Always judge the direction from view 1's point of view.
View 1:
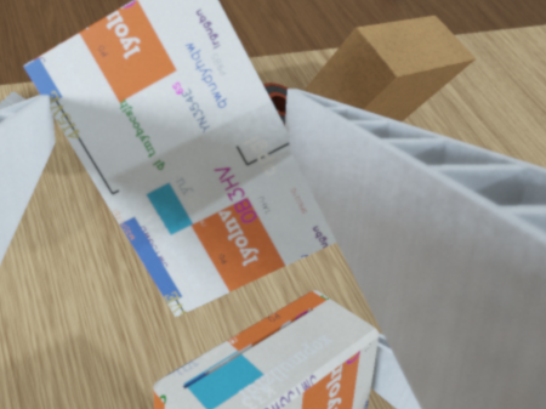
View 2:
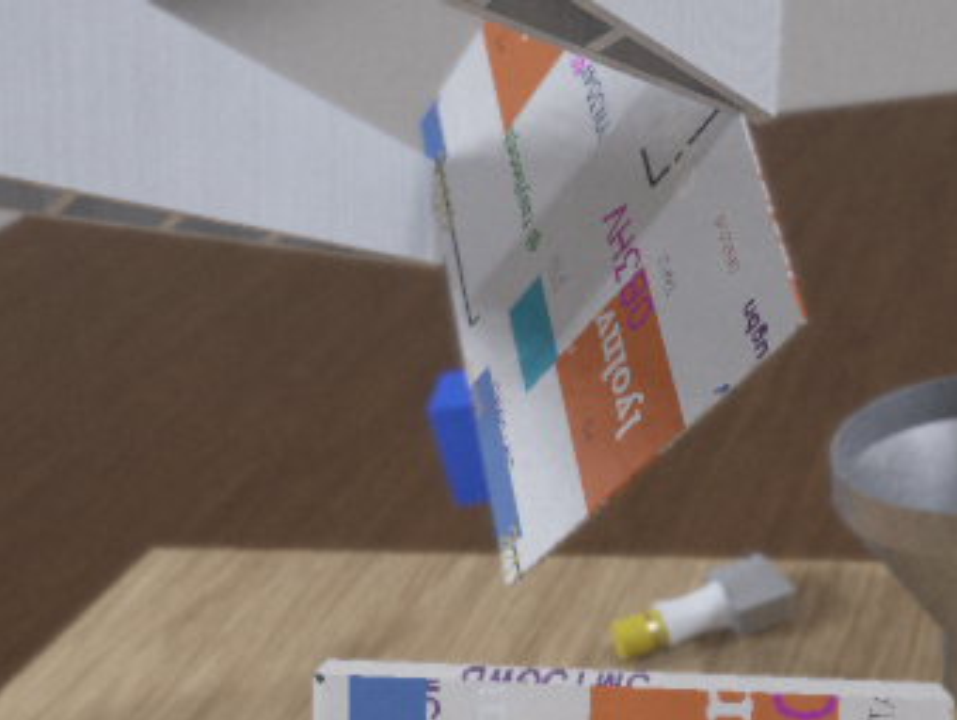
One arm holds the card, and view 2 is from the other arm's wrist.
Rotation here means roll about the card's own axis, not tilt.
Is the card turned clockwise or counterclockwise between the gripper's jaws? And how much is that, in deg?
Clockwise, 2°

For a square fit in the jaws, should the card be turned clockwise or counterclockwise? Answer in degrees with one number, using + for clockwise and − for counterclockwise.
-2
